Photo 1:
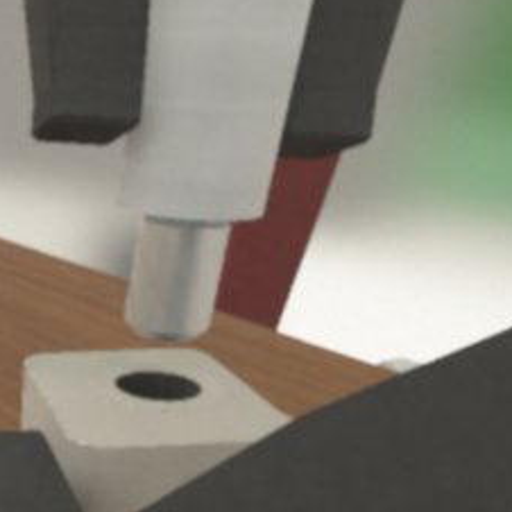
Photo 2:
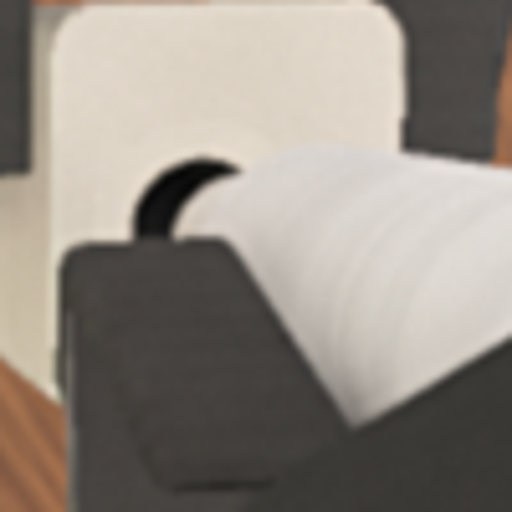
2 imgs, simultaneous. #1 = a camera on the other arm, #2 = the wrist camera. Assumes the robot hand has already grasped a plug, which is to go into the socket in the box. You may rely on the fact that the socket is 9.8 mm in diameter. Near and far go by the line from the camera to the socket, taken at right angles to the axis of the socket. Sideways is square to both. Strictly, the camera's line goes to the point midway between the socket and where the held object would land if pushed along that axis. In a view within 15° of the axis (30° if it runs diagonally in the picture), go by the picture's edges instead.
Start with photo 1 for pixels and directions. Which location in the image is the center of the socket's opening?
(157, 385)
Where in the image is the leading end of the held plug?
(163, 333)
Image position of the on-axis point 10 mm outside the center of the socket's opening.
(168, 303)
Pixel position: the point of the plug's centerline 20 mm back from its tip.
(198, 148)
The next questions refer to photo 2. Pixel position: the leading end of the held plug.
(237, 244)
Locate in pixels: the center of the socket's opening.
(200, 229)
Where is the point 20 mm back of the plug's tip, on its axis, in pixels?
(365, 290)
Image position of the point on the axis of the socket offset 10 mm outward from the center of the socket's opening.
(260, 249)
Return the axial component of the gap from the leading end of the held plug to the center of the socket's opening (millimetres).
6
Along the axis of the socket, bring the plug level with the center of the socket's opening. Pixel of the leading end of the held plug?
(200, 232)
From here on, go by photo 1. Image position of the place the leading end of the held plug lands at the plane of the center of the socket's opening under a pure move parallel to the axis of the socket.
(156, 385)
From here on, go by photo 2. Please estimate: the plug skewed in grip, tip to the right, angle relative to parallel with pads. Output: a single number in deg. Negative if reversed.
-2.8
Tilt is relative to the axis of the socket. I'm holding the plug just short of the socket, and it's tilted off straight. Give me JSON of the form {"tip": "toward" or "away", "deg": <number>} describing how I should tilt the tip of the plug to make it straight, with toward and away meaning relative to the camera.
{"tip": "toward", "deg": 3.2}
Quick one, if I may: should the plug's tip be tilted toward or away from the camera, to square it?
Toward
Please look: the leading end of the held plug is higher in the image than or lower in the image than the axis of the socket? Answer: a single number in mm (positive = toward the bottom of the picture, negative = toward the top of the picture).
0
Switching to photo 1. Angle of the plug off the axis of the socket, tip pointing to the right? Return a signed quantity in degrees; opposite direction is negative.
-3.2
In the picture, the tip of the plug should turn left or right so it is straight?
right
